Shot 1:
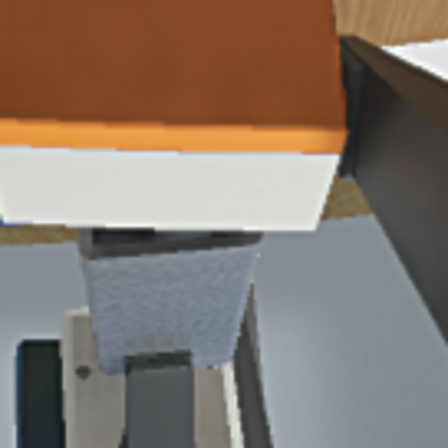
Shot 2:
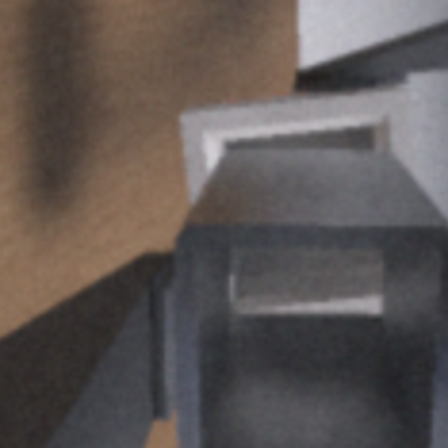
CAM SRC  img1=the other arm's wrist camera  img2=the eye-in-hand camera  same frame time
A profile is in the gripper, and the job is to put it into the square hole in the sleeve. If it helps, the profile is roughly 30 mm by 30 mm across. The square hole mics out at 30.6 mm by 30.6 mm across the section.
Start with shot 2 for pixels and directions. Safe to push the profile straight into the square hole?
Not yet. Turn the profile 7° counterclockwise, as seen from its back end. Then push it straight in.
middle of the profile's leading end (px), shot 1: [163, 172]
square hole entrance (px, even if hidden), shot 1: [162, 98]
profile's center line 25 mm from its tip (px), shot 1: [162, 234]
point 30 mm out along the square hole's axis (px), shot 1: [161, 191]
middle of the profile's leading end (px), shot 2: [308, 239]
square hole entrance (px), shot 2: [306, 214]
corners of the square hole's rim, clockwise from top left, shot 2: [215, 142], [379, 124], [394, 283], [235, 301]
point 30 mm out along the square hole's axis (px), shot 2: [308, 246]
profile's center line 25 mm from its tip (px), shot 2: [310, 273]
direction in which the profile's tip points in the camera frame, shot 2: [-0.03, -0.16, 0.99]
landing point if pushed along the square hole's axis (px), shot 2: [306, 215]
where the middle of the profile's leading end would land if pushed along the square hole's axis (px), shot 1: [164, 98]
